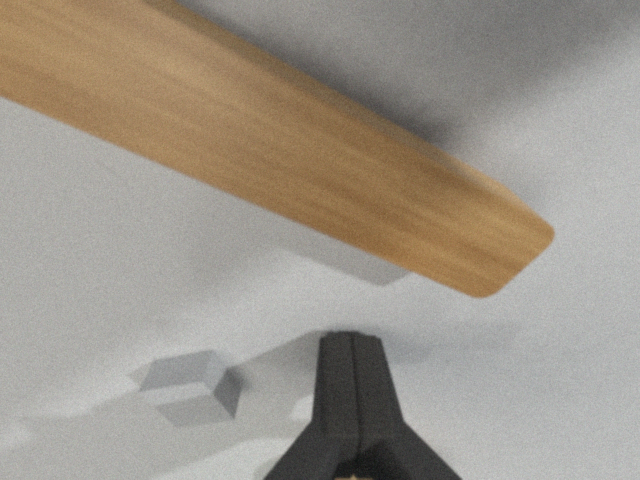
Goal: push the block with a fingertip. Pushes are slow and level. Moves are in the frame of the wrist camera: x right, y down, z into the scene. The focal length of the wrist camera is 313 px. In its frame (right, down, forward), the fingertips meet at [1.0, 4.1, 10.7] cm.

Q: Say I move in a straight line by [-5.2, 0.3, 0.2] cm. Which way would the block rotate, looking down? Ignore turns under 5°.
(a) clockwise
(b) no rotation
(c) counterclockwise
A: c
